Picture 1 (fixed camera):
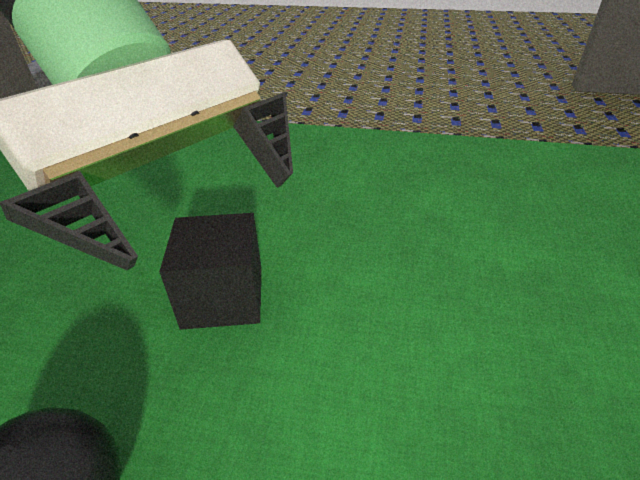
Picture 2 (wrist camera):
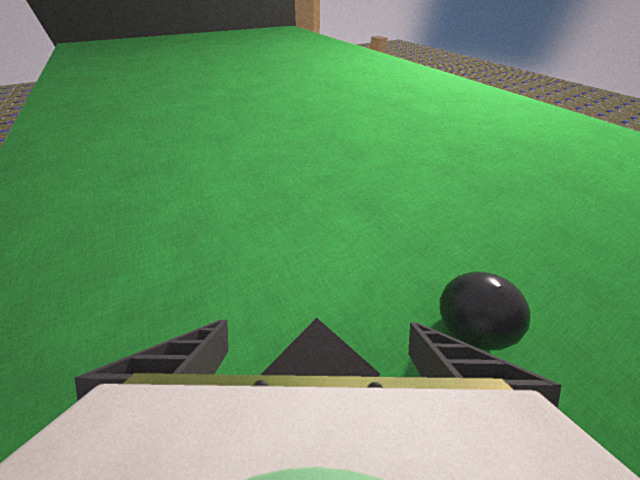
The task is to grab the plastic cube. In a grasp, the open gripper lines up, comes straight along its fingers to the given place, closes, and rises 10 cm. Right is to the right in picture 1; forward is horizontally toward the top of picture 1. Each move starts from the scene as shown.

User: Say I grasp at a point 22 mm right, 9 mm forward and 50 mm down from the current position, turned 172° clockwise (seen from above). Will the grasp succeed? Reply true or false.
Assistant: false

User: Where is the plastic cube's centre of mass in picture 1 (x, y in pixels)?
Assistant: (217, 270)

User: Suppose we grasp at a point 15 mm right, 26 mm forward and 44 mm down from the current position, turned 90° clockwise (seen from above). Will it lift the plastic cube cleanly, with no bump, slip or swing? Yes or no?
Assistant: No
